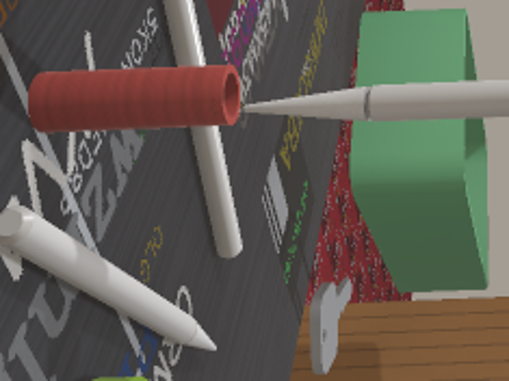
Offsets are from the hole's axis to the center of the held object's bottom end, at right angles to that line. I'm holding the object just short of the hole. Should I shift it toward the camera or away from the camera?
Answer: I should shift it toward the camera.
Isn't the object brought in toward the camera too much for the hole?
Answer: No
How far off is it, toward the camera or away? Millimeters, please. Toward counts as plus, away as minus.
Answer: -2.5 mm
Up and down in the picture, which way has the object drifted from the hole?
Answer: Down
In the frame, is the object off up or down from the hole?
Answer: down
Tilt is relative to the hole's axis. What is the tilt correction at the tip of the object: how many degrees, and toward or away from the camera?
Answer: 7.0° toward the camera
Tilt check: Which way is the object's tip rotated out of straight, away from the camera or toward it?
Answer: The tip is rotated 7.0° away from the camera.
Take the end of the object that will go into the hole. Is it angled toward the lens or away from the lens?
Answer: Away from the lens
